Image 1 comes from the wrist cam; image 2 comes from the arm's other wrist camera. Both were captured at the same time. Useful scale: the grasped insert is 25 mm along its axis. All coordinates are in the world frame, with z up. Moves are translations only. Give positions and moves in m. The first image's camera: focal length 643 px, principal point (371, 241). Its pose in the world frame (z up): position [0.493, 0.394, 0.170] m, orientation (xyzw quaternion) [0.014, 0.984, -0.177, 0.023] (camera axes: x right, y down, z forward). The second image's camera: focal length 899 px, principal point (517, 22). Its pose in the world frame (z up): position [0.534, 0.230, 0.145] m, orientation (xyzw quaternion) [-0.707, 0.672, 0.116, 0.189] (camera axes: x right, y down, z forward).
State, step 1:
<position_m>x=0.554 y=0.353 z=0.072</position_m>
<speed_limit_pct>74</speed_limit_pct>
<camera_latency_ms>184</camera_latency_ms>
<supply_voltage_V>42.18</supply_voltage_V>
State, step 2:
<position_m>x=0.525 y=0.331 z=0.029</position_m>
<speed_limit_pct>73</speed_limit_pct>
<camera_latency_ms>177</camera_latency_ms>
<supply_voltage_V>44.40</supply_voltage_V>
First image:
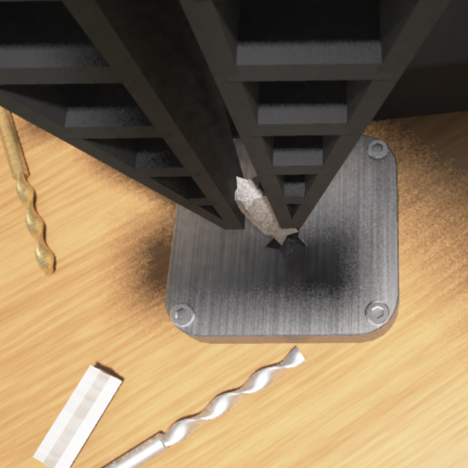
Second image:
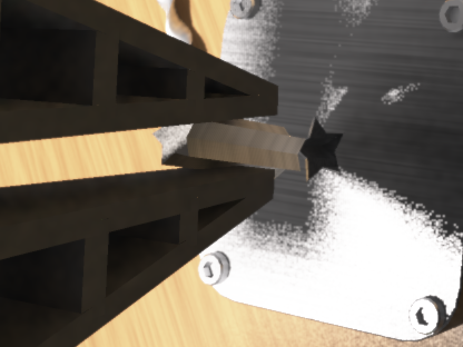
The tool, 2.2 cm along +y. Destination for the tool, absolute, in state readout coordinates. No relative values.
x=0.525 y=0.353 z=0.029
